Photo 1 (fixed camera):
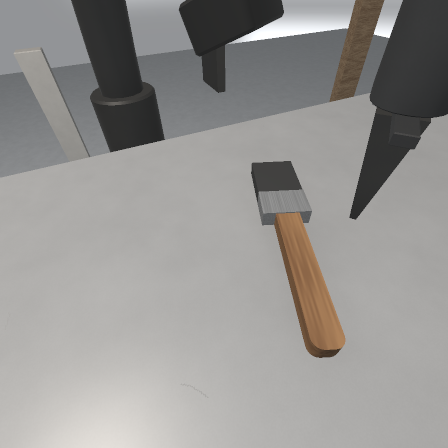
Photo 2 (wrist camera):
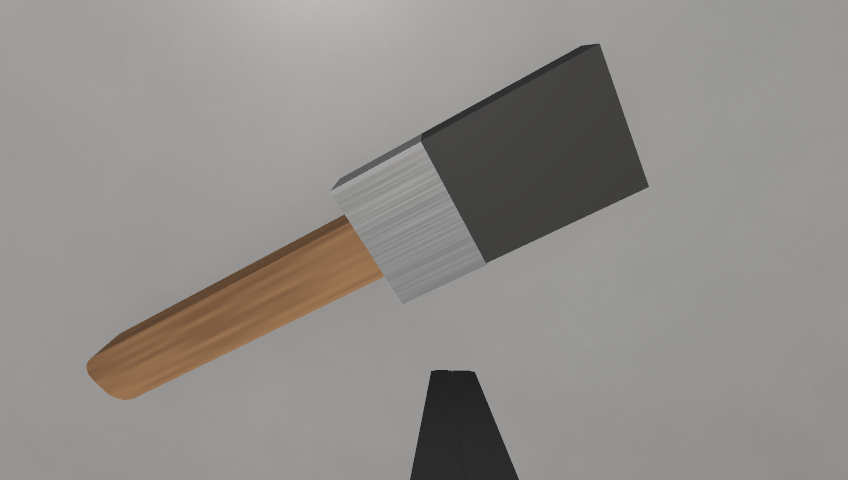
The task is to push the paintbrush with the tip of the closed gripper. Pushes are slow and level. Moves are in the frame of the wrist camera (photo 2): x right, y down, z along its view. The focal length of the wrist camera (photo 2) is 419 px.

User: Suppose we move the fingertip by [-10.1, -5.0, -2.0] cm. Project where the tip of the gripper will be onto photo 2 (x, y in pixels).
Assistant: [83, 213]

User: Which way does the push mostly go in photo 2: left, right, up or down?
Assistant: left

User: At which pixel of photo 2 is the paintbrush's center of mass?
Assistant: [369, 242]

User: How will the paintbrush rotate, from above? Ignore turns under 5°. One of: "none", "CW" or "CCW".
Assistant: CW
